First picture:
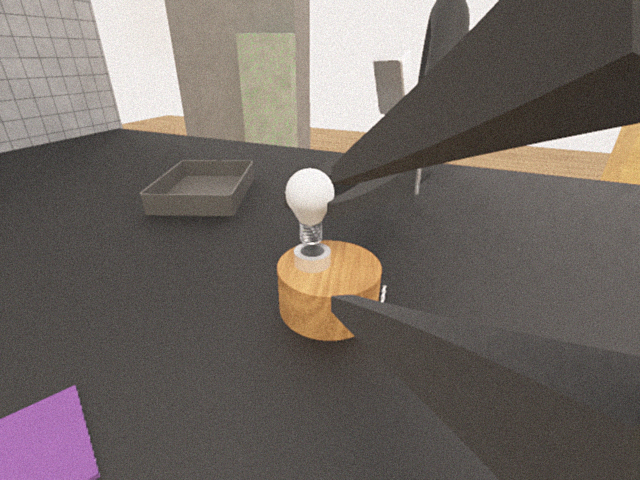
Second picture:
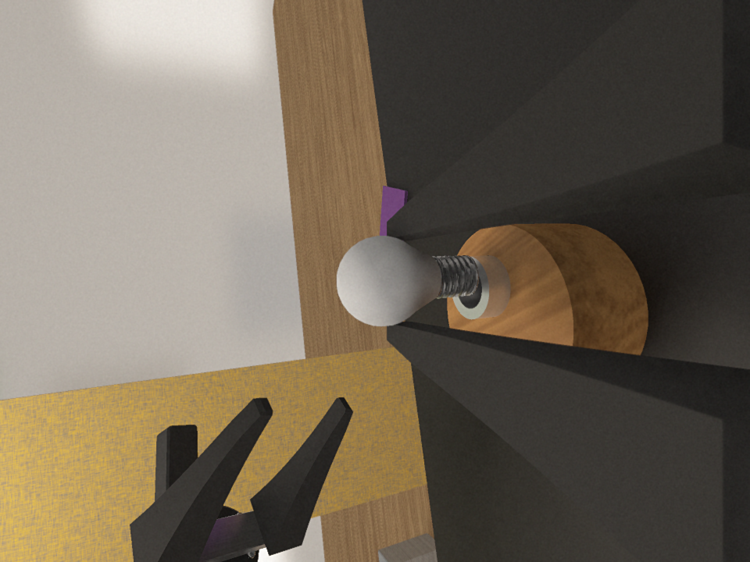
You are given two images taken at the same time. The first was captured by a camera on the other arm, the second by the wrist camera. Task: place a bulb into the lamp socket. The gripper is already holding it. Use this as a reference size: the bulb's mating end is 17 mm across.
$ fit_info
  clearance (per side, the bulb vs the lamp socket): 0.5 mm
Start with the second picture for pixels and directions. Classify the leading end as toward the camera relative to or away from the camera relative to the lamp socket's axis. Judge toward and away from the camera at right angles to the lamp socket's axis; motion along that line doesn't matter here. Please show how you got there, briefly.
The second picture: leading end at [467, 275], lamp socket at [468, 287]
The first picture: leading end at [311, 239], lamp socket at [312, 250]
Let g be the gap along the axis, d the offset away from the second picture's camera, and s the offset downward in the second picture
s ≈ -5.2 mm
In the second picture it looks -0.1 mm out along the axis: 0.81 g + 0.58 d + 0.01 s = -0.1
In the first picture it looks 8.5 mm out along the axis: 0.87 g - 0.43 d - 0.26 s = 8.5
Solving: g = 4.8 mm, d = -6.8 mm
So: toward
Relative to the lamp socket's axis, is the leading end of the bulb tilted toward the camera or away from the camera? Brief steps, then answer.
Leading end at [467, 275]
50 mm back along its center line: [349, 283]
If it were straight, that would be at [350, 282]
The difference has a component of 1.8 px away from the camera
At about 0.88 px/mm, that's 1.8 / 0.88 = 2.0 mm
Its rear end leans asin(2.0 / 50) = 2° that way, so its leading end points toward the camera
So: toward
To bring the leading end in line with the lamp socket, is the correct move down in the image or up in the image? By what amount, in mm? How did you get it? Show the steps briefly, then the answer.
Leading end at [467, 275], lamp socket at [468, 287]
Gap along the axis ≈ 4.9 mm
Pushed straight in, it lands at [477, 274]
Its miss has a component of 12.4 px up in the image
Scale that way ≈ 2.39 px/mm
Offset = 12.4 / 2.39 = 5.2 mm
So: down, 5.2 mm
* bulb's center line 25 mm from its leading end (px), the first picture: [310, 209]
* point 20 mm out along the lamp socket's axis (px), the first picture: [312, 226]
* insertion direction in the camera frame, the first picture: [-0.01, 0.88, 0.47]
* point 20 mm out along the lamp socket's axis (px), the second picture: [427, 291]
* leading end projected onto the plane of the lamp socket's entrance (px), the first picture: [311, 245]
